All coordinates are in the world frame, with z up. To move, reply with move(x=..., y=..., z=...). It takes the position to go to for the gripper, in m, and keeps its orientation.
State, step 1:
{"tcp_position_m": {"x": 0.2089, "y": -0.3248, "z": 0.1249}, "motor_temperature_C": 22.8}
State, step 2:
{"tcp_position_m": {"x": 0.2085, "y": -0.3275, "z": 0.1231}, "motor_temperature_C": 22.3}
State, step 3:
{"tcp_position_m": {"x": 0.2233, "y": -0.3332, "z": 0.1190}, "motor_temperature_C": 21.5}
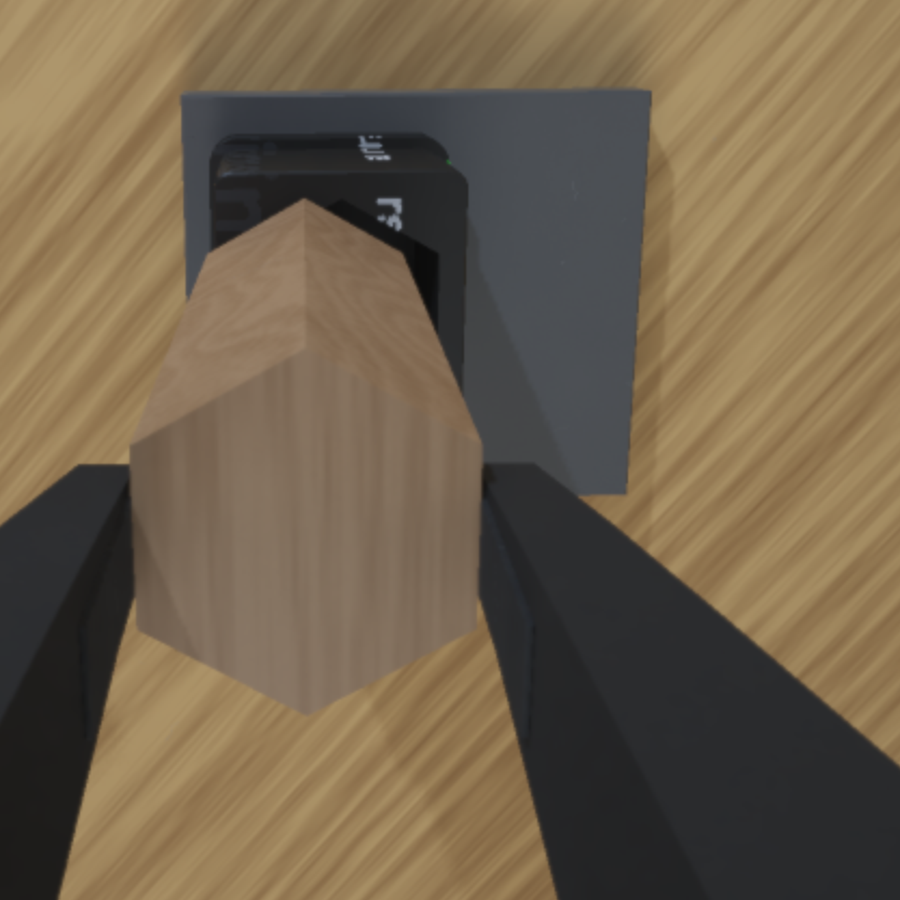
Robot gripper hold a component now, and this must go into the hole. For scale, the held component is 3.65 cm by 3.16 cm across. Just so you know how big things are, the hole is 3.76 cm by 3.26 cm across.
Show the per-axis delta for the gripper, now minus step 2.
{"x": 0.0148, "y": -0.0057, "z": -0.0041}
